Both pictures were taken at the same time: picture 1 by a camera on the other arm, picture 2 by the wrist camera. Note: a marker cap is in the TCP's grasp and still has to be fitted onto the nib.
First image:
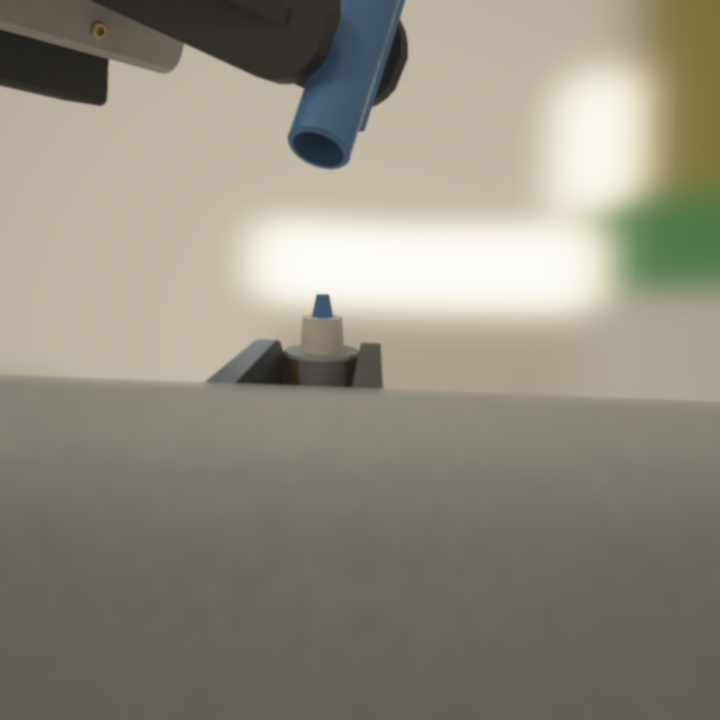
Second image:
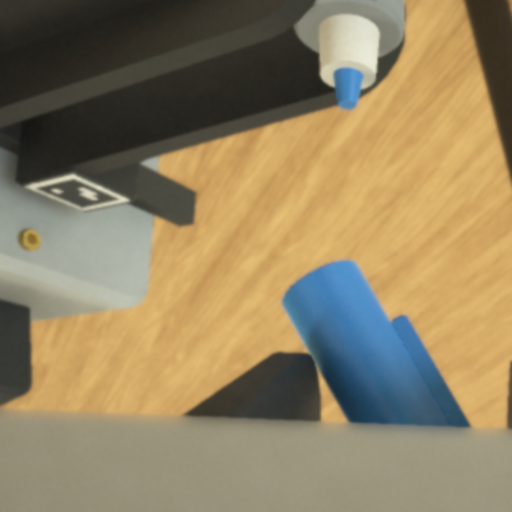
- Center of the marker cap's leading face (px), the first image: (318, 149)
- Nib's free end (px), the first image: (322, 294)
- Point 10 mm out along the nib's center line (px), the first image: (323, 245)
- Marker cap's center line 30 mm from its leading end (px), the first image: (359, 27)
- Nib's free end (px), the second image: (347, 105)
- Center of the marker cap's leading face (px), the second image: (319, 283)
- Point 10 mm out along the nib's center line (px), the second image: (346, 166)
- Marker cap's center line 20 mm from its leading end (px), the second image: (384, 398)
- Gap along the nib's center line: 28.3 mm
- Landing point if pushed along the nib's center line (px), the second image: (324, 107)
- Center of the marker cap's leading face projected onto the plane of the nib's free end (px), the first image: (316, 295)
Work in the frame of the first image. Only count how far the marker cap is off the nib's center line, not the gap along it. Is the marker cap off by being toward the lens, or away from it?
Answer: Toward the lens, 3.6 mm.
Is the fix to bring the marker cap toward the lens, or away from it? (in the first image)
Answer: Away from the lens, 3.6 mm.
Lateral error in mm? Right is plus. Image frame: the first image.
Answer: -1.3 mm
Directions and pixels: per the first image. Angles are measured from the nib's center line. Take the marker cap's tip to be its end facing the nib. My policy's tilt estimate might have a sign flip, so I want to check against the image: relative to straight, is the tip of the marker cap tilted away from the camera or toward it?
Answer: The tip is tilted toward the camera.
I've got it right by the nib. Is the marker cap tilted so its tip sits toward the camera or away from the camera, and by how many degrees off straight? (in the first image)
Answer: Tip toward the camera, 26°
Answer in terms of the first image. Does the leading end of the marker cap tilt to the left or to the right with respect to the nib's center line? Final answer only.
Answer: Left
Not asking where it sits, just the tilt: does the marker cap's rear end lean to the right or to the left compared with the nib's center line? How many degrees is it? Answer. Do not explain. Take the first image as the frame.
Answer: Right, 16°
